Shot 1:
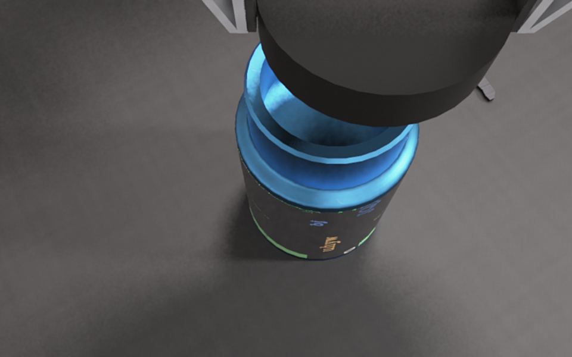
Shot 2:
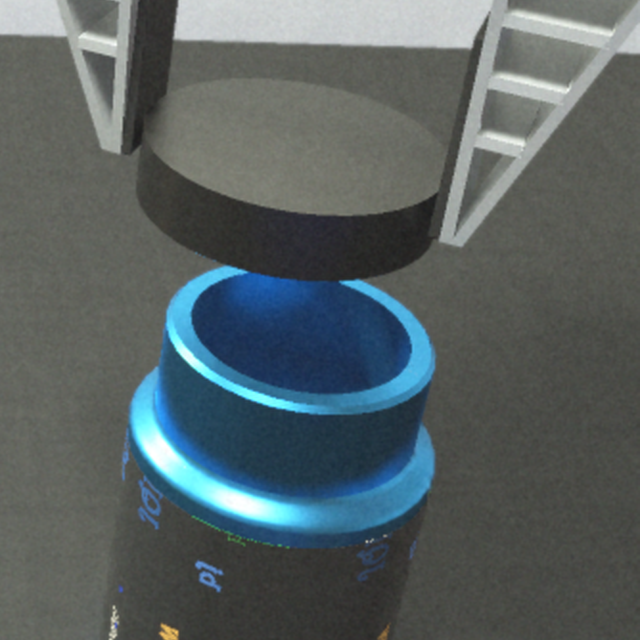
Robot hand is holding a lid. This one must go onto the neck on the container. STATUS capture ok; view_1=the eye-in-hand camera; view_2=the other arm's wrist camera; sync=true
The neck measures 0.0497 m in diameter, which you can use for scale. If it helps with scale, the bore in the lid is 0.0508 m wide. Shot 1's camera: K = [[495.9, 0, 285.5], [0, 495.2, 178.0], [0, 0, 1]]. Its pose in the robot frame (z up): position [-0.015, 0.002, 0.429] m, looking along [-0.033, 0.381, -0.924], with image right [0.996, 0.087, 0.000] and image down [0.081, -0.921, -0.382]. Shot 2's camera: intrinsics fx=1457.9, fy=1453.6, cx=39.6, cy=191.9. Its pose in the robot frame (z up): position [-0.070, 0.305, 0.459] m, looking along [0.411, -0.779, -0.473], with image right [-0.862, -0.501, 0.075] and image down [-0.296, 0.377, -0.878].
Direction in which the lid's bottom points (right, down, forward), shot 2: [-0.08, 0.88, 0.47]
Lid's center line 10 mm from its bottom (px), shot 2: [292, 154]
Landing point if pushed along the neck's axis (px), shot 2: [264, 314]

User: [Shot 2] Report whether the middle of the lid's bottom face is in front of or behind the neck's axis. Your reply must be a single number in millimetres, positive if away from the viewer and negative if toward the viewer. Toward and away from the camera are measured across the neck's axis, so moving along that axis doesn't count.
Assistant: 2.4
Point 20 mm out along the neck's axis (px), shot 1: [341, 32]
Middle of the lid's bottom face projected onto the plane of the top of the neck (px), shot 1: [360, 83]
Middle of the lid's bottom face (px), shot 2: [283, 203]
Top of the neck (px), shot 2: [300, 328]
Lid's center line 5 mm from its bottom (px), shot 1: [378, 9]
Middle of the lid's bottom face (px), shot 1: [374, 25]
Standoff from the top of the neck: 23.8 mm
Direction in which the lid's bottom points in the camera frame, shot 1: [0.00, 0.38, 0.92]
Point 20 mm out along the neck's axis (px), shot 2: [318, 235]
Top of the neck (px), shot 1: [333, 80]

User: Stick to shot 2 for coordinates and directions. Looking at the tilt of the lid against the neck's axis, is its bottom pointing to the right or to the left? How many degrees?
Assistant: 0°
